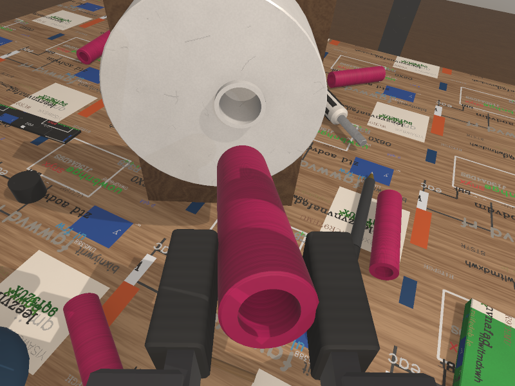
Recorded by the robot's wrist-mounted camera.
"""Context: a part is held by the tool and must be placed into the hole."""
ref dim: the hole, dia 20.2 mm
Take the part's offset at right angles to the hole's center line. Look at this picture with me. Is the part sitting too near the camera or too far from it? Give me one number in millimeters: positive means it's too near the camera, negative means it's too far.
+1.9 mm
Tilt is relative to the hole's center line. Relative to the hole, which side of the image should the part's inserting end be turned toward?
Right
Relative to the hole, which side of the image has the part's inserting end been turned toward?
Left
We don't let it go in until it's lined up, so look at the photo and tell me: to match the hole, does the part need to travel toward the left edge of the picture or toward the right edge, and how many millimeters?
Toward the left edge, 1.5 mm
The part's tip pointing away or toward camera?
away
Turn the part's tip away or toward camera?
toward
